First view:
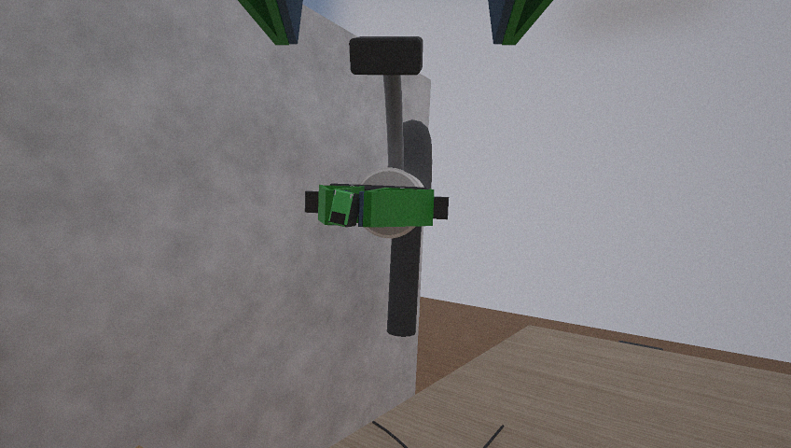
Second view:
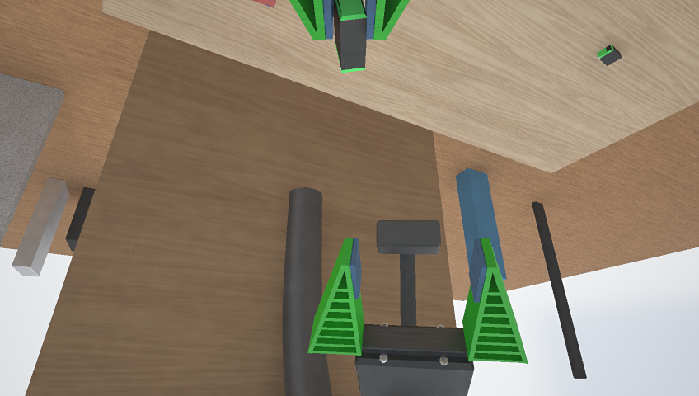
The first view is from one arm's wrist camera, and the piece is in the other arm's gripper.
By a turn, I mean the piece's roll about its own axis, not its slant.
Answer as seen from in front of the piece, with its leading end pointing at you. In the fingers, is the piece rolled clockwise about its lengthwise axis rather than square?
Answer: Yes
